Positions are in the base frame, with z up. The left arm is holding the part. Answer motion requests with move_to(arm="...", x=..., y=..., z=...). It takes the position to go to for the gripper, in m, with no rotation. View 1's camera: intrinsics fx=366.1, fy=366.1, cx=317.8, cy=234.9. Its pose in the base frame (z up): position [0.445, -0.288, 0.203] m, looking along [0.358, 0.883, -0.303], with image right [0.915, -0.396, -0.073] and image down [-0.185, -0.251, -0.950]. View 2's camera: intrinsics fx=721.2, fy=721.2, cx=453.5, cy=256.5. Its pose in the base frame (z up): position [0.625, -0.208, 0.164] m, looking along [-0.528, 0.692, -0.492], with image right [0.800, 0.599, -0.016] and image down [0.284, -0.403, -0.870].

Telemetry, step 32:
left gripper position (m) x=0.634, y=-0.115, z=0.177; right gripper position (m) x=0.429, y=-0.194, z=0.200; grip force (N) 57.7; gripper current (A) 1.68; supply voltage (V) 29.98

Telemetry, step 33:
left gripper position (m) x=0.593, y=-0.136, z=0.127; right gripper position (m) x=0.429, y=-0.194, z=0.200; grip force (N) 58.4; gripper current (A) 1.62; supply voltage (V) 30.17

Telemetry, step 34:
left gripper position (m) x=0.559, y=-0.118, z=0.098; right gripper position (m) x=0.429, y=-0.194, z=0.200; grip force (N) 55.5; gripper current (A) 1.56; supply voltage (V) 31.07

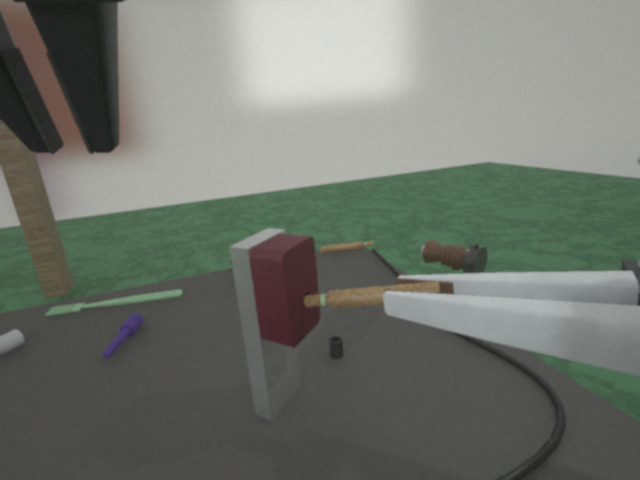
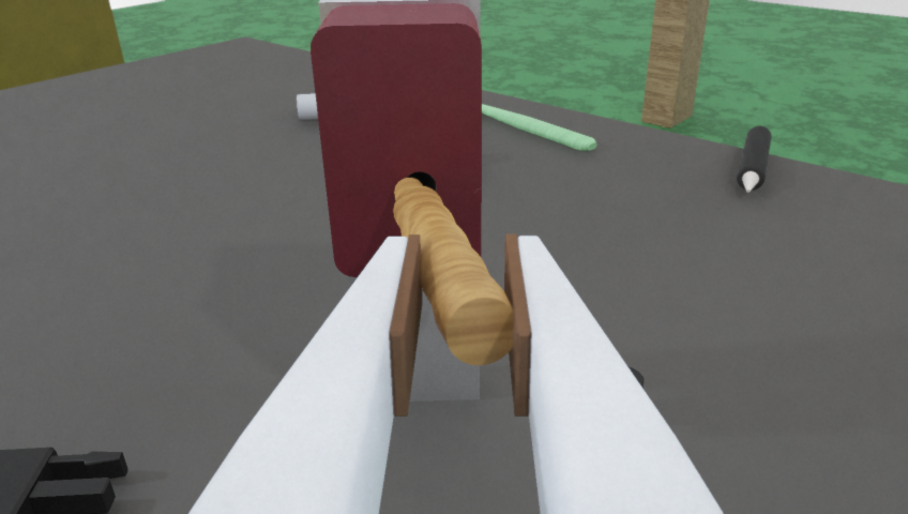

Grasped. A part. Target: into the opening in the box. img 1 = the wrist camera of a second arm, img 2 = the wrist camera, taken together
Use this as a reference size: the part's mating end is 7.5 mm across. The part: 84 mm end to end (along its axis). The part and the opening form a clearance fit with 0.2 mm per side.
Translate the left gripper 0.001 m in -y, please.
move_to(arm="left", x=0.559, y=-0.119, z=0.098)
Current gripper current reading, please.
1.56 A
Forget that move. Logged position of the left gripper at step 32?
x=0.634, y=-0.115, z=0.177
